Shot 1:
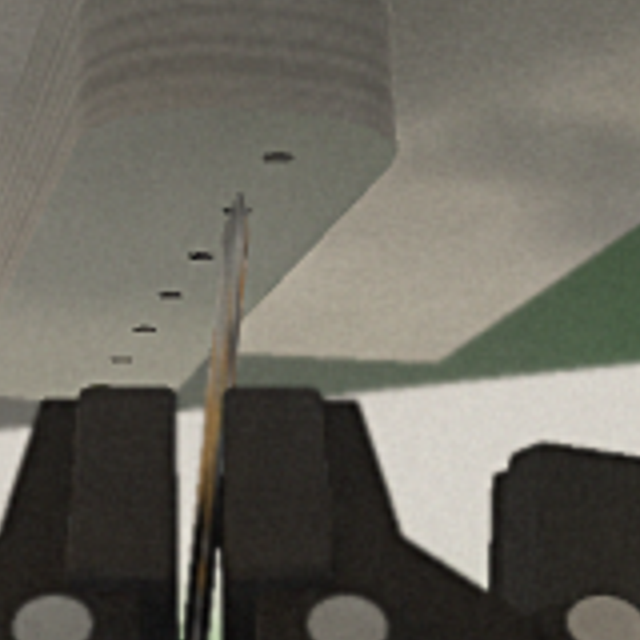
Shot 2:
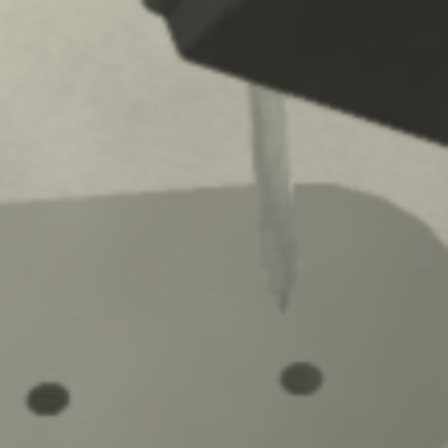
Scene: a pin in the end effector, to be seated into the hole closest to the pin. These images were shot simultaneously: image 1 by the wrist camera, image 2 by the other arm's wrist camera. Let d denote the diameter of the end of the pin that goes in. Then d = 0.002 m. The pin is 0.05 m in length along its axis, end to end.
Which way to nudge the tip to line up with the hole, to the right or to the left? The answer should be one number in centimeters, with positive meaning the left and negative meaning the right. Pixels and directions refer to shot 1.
-0.28
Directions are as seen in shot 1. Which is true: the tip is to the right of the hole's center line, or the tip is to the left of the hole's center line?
left
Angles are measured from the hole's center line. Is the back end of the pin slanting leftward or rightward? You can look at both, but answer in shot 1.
It slants leftward.
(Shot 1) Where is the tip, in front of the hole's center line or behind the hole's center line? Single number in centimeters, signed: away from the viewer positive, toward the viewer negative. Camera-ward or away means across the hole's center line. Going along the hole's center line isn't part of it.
0.01
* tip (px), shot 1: (240, 191)
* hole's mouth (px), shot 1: (277, 157)
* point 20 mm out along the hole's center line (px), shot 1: (281, 421)
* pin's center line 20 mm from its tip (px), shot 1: (214, 456)
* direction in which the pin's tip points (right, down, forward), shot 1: [0.10, -0.95, 0.29]
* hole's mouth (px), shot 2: (301, 378)
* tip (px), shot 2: (283, 310)
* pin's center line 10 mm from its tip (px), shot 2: (272, 170)
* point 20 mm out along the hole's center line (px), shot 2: (292, 117)
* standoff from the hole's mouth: 0.26 cm
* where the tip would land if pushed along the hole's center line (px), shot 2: (284, 343)
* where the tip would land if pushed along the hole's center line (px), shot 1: (240, 158)
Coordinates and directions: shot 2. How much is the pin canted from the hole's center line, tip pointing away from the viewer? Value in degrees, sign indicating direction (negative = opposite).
-6
